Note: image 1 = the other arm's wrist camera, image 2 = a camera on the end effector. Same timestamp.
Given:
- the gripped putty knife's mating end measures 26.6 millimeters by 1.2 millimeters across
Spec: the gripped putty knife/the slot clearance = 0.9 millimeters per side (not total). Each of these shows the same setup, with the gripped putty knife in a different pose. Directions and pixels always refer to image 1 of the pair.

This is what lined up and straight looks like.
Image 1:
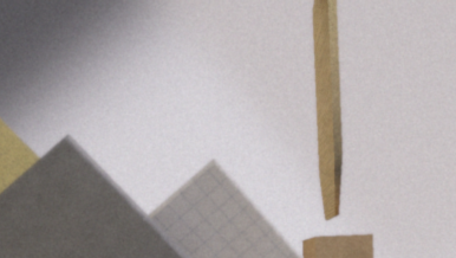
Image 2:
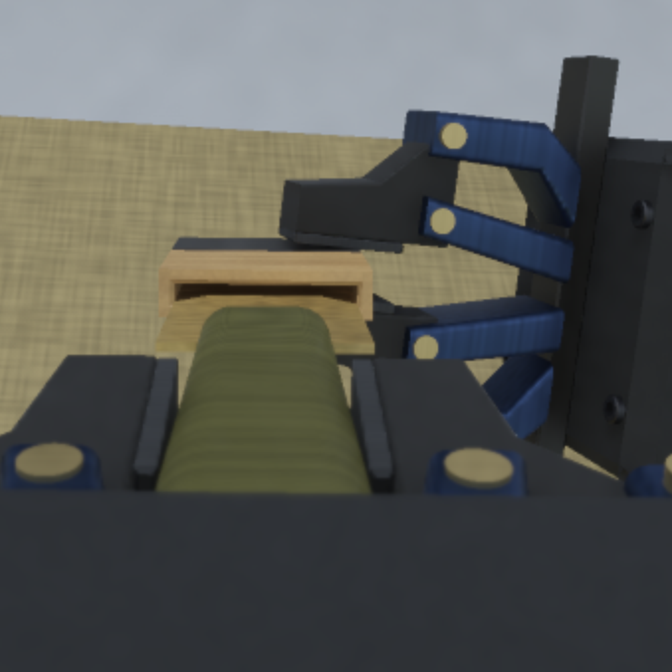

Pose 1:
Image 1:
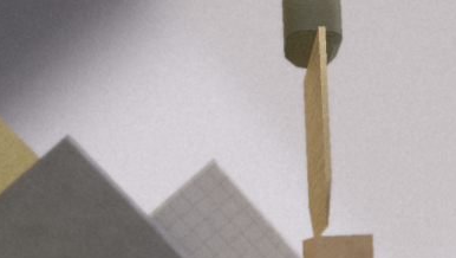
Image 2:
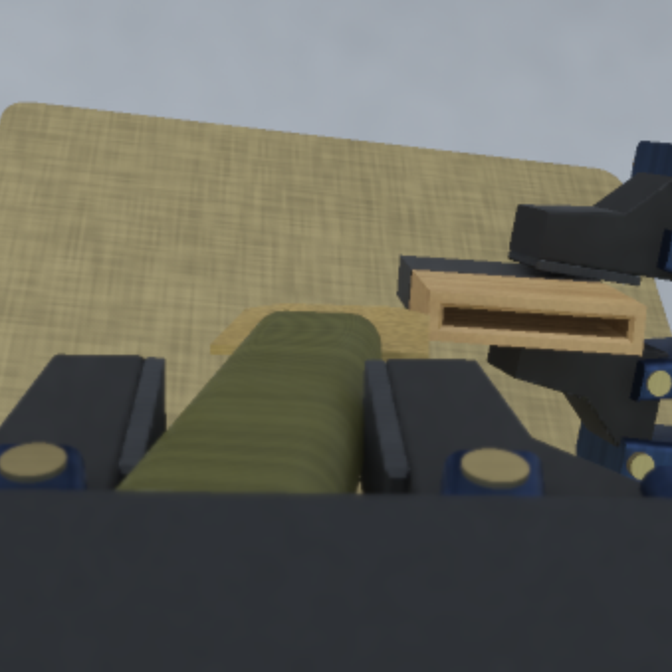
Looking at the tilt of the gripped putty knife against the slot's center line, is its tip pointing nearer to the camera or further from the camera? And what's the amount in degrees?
nearer, 8 degrees
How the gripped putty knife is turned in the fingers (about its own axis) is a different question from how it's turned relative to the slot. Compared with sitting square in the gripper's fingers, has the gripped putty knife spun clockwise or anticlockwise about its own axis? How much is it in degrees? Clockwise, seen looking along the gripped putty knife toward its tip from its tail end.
0 degrees
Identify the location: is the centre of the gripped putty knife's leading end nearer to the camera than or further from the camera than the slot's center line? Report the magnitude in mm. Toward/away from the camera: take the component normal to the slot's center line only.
further, 30 mm
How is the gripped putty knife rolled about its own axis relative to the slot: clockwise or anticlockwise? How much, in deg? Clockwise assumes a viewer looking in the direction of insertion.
anticlockwise, 3 degrees
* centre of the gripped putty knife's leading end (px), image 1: (320, 233)

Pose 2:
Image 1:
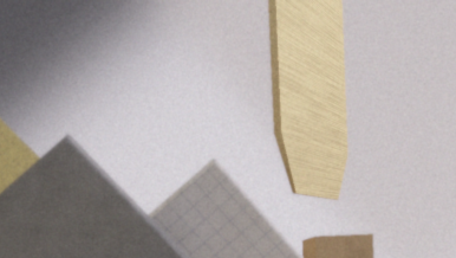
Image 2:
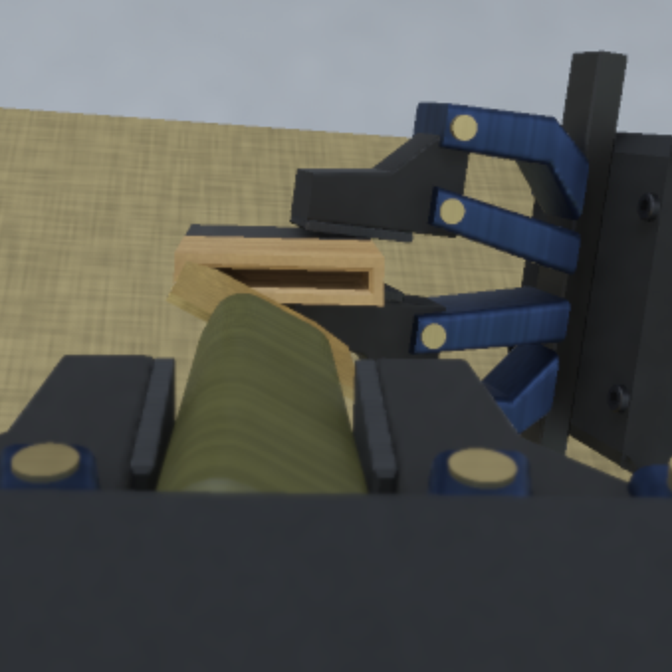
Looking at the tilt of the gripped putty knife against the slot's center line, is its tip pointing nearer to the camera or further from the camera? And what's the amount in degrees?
0 degrees
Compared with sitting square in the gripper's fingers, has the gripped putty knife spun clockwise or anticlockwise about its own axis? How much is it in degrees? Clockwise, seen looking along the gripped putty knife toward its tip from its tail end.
clockwise, 28 degrees
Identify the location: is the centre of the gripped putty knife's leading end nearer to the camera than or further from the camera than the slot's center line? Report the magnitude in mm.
further, 2 mm
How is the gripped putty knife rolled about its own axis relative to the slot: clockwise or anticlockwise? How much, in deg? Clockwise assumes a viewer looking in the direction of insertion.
clockwise, 27 degrees
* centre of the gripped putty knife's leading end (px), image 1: (317, 196)
